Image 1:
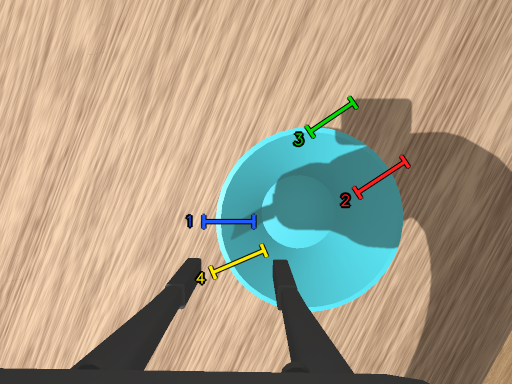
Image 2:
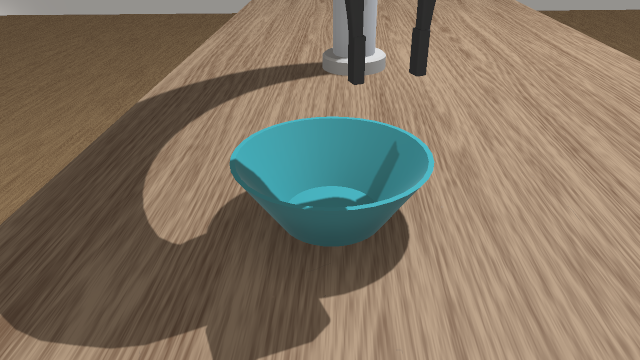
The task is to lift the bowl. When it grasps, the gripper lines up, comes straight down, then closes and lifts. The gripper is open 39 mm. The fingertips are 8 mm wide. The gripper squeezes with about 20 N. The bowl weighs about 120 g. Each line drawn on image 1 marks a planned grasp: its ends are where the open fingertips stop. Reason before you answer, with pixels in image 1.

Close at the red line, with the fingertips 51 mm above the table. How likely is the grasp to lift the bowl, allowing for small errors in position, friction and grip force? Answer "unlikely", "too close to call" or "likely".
Open fingertips: [357, 192] and [405, 161]
Way in: clear.
Between the pads: nothing. They close 2 mm short of it.
Answer: unlikely
